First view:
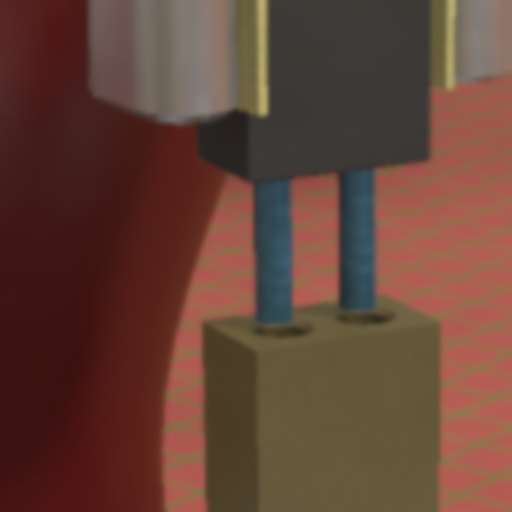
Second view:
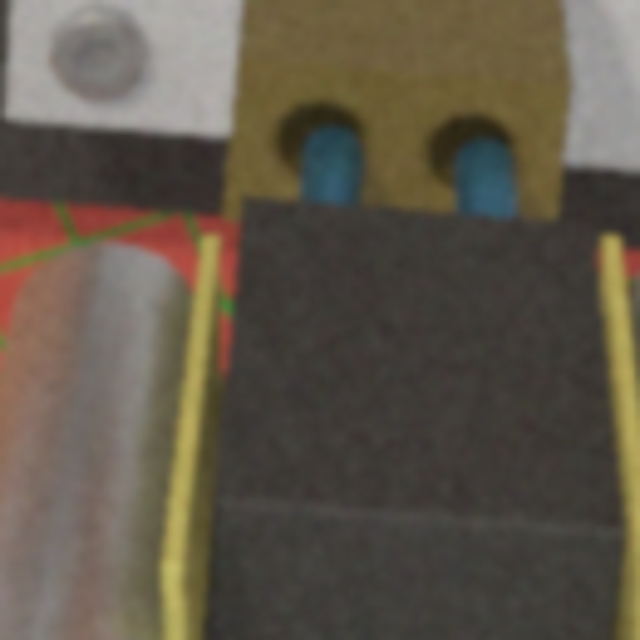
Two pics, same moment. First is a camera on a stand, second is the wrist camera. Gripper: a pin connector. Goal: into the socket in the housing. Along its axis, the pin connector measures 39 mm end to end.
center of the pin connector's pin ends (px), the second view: (409, 160)
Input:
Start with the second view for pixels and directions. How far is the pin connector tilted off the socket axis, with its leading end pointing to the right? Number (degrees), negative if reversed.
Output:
0
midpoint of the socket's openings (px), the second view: (396, 154)
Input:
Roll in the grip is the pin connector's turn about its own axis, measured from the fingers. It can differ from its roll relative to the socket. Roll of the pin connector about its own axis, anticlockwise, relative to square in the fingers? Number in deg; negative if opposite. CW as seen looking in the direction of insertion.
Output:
-5
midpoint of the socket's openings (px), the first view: (322, 321)
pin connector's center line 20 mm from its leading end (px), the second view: (410, 362)
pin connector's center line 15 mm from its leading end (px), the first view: (314, 139)
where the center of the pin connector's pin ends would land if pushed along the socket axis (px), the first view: (316, 323)
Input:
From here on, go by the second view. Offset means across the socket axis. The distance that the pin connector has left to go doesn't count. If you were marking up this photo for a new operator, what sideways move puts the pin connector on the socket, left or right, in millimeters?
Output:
Left, 1 mm
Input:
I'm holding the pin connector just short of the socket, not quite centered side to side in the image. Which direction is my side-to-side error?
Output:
Rightward.
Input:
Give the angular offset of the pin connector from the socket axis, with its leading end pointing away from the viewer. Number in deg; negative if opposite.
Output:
0
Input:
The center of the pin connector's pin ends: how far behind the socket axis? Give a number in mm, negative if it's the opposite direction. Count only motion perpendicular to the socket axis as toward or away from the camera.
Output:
0
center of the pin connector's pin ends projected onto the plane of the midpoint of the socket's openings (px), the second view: (409, 152)
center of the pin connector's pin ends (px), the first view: (316, 312)
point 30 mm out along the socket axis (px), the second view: (394, 473)
